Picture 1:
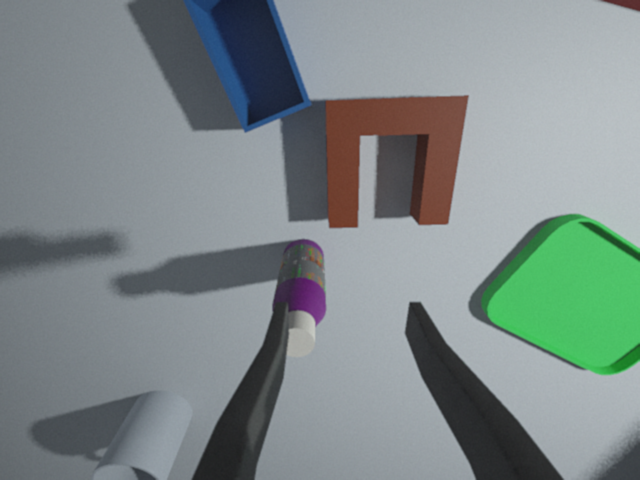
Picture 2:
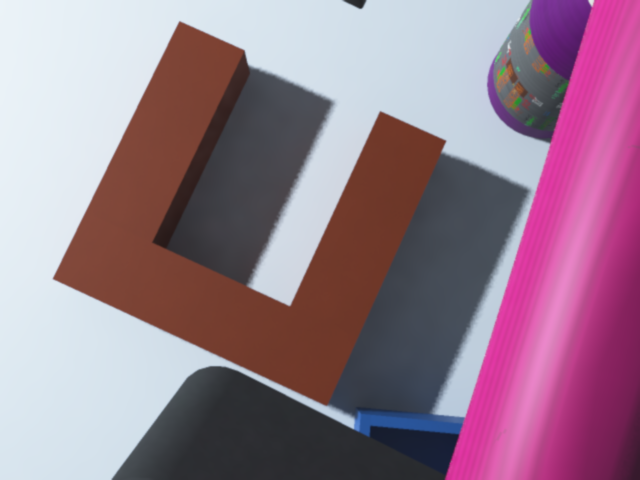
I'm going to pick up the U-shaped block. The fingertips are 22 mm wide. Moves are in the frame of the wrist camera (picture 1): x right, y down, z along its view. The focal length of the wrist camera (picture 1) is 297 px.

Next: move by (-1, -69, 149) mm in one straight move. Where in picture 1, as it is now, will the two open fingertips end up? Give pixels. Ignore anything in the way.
(302, 215) and (363, 215)

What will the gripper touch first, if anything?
Nothing
